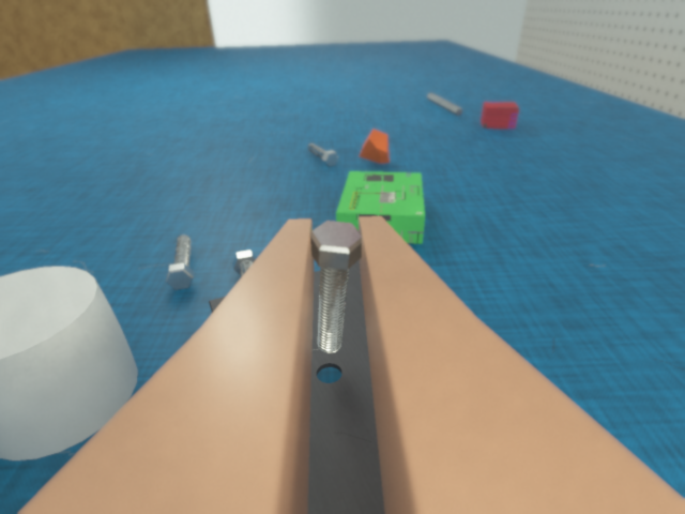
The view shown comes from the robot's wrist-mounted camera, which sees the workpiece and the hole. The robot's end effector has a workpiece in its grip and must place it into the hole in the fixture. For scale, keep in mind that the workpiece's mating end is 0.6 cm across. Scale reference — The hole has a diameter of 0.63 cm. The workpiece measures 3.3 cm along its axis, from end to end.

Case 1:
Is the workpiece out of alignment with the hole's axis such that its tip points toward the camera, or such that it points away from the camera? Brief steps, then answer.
If it were straight, the workpiece would be seen about 46° from end-on
It's seen about 39° from end-on
Its top leans 46 - 39 = 7° toward the camera, so its tip points away from the camera
Answer: away
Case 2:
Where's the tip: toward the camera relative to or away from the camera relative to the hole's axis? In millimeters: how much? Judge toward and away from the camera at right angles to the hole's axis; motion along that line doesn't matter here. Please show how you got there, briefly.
Tip at [329, 344], hole at [329, 373]
Gap along the axis ≈ 5.6 mm
Pushed straight in, it lands at [330, 360]
Its miss has a component of 12.7 px away from the camera
Scale that way ≈ 3.1 px/mm
Offset = 12.7 / 3.1 = 4.1 mm
Answer: 4.1 mm away
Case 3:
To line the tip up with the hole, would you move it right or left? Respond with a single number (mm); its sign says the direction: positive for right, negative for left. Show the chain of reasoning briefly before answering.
Tip at [329, 344], hole at [329, 373]
Gap along the axis ≈ 5.6 mm
Pushed straight in, it lands at [330, 360]
Its miss has a component of 1.8 px right
Scale that way ≈ 4.1 px/mm
Offset = 1.8 / 4.1 = 0.4 mm
Answer: -0.4
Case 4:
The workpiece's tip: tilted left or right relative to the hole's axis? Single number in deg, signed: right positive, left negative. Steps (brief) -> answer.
Tip at [329, 344]
30 mm back along its center line: [336, 244]
If it were straight, that would be at [323, 234]
The difference has a component of 12.4 px right
At about 5.11 px/mm, that's 12.4 / 5.11 = 2.4 mm
Its top leans asin(2.4 / 30) = 5° that way, so its tip points left
Answer: -5
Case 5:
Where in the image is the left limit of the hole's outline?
[316, 373]
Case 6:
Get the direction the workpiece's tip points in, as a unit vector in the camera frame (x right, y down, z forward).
[-0.07, 0.76, 0.65]
